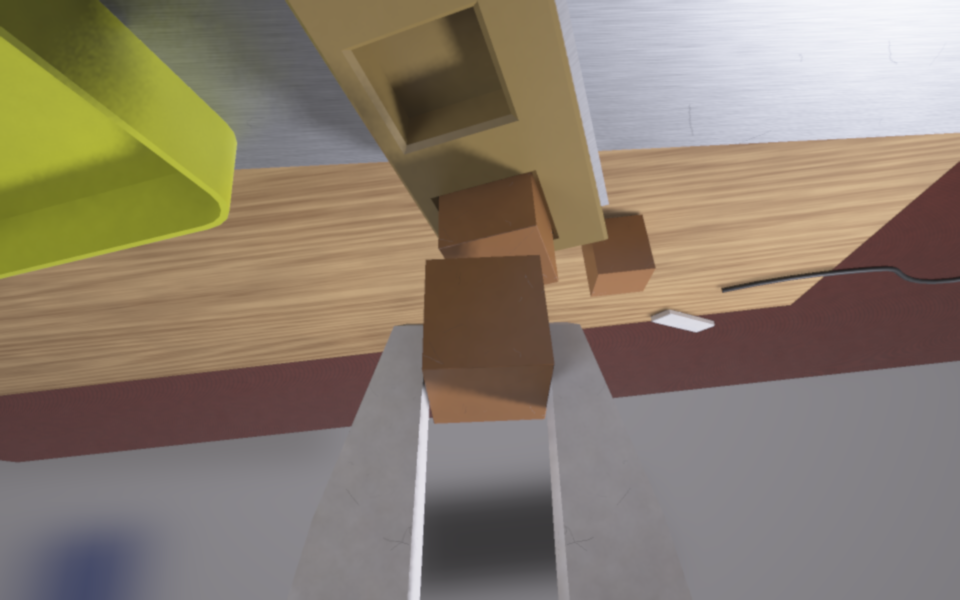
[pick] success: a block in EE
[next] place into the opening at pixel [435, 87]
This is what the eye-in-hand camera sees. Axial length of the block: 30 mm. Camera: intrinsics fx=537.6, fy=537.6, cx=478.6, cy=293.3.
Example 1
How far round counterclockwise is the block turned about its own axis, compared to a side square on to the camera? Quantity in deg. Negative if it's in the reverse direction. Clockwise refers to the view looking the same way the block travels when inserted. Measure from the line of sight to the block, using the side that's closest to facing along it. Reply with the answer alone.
-1
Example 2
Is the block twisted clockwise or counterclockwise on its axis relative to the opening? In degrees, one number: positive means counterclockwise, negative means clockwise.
-18
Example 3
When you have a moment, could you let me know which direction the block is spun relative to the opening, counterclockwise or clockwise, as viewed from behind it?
Clockwise
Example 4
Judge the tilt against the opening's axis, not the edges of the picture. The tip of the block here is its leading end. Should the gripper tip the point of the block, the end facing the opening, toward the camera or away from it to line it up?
Toward the camera
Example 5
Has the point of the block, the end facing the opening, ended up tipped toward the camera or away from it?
Away from it
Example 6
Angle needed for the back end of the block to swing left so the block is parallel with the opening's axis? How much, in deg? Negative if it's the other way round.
0
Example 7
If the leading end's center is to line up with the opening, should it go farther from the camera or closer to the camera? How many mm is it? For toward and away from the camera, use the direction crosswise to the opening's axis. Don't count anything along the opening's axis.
closer, 39.1 mm
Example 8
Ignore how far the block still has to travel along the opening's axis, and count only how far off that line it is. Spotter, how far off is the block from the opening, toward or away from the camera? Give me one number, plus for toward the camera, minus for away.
-39.1 mm
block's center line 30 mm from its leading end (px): [488, 395]
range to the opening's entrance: 13.5 cm
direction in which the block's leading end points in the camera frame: [-0.03, -0.80, 0.60]
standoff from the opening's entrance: 31.1 mm
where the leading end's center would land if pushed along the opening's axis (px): [480, 203]
